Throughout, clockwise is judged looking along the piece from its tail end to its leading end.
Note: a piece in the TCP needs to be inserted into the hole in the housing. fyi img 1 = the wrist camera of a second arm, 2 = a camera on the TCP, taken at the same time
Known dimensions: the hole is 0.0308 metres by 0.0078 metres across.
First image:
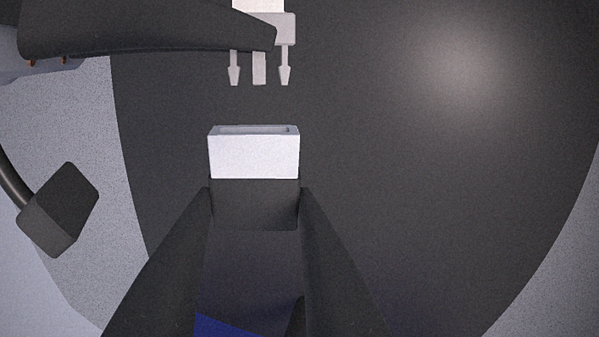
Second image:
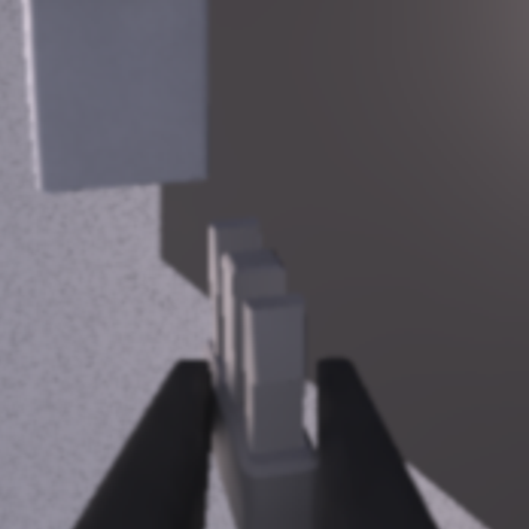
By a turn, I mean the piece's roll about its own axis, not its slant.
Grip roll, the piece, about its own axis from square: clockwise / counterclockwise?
clockwise

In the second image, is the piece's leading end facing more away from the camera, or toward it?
toward
